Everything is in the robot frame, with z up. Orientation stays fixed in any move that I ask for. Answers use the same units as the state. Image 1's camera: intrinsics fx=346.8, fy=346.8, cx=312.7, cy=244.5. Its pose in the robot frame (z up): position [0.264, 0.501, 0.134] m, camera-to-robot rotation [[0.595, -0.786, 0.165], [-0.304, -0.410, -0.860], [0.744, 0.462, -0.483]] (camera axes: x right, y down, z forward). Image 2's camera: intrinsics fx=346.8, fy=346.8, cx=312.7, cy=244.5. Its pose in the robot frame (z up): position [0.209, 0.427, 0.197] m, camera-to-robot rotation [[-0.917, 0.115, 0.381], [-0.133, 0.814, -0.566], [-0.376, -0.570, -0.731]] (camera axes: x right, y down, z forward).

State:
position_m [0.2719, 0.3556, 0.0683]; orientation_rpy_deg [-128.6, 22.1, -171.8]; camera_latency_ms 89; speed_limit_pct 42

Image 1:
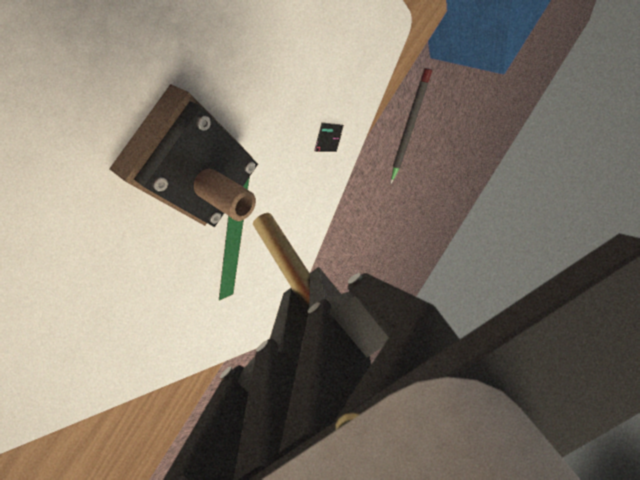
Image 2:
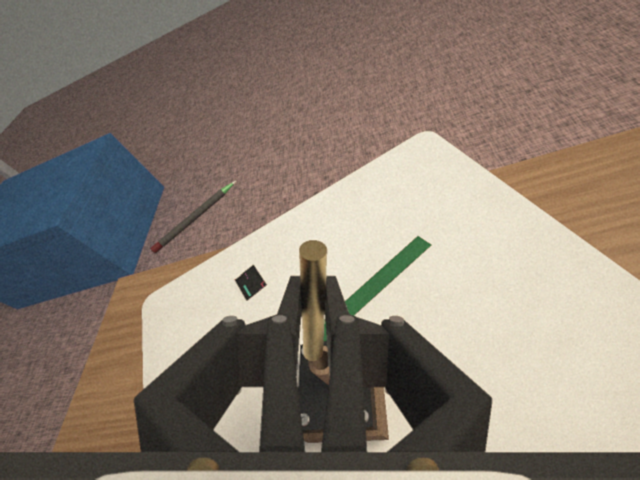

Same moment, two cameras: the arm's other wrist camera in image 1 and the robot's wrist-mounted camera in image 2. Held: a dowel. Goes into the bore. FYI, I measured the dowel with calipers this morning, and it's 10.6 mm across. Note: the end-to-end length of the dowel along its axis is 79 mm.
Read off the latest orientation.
[-128.6, 22.1, -171.8]
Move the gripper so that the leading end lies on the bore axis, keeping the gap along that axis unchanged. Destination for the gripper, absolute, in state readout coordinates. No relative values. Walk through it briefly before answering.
Now at [0.2719, 0.3556, 0.0683]
Move by [0.0009, -0.0003, 0.0000]
x: 0.2719 + 0.0009 = 0.2728
y: 0.3556 - 0.0003 = 0.3553
z: 0.0683 + 0.0000 = 0.0683
So: [0.2728, 0.3553, 0.0683]
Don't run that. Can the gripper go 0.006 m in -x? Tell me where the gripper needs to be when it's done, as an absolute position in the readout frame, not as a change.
[0.2659, 0.3556, 0.0683]
